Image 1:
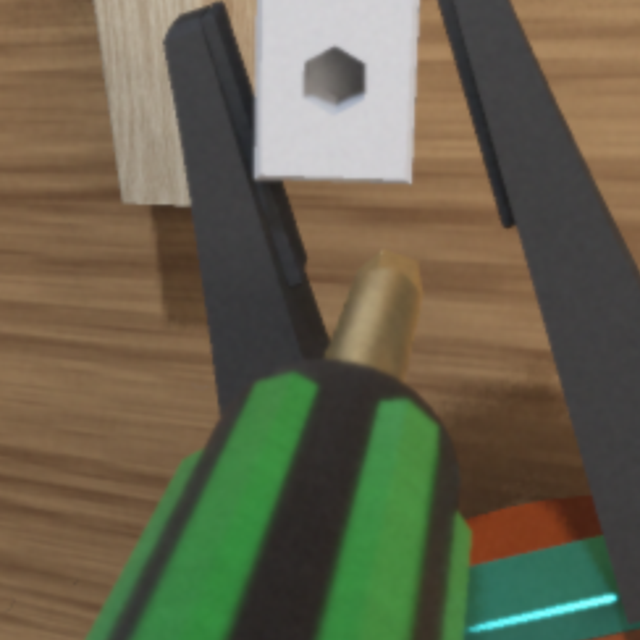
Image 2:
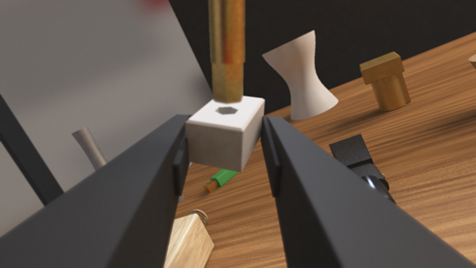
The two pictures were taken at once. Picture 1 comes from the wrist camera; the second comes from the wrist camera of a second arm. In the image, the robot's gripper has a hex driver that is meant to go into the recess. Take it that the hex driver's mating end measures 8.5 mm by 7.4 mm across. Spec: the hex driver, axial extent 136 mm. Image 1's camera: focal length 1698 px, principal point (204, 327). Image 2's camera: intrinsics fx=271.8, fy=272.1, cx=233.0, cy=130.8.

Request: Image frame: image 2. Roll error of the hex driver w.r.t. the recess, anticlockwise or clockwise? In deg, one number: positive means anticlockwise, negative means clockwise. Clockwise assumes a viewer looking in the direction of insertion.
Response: 12

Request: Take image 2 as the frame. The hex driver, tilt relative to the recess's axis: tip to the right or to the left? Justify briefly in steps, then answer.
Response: Tip at (228, 100)
20 mm back along its center line: (227, 18)
If it were straight, that would be at (229, 18)
The difference has a component of 2.6 px to the left
At about 4.27 px/mm, that's 2.6 / 4.27 = 0.6 mm
Its back end leans asin(0.6 / 20) = 2° that way, so its tip points to the right
Final answer: Right

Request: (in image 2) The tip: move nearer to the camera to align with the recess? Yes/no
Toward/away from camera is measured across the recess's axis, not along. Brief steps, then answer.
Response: Image 2: tip at (228, 100), recess at (226, 110)
Image 1: tip at (390, 281), recess at (334, 80)
Let g be the gap along the axis, d the offset away from image 2's camera, and s the offset to the right in image 2
s ≈ 0.5 mm
In image 2 it looks 2.6 mm out along the axis: 0.93 g + 0.36 d = 2.6
In image 1 it looks 21.6 mm out along the axis: 0.22 g - 0.83 d - 0.52 s = 21.6
Solving: g = 11.8 mm, d = -23.2 mm
Final answer: No

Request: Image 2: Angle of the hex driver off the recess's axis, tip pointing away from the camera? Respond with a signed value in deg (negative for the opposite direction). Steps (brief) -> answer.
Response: If it were straight, the hex driver would be seen about 71° from end-on
It's seen about 75° from end-on
Its back end leans 75 - 71 = 4° further from the camera, so its tip points nearer to the camera
Final answer: -4
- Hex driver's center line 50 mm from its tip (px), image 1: (349, 419)
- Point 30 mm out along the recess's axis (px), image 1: (318, 140)
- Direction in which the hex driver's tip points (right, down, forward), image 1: [0.18, -0.28, 0.94]
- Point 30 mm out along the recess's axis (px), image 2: (227, 20)
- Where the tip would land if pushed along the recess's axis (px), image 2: (227, 140)
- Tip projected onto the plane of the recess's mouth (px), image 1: (393, 251)
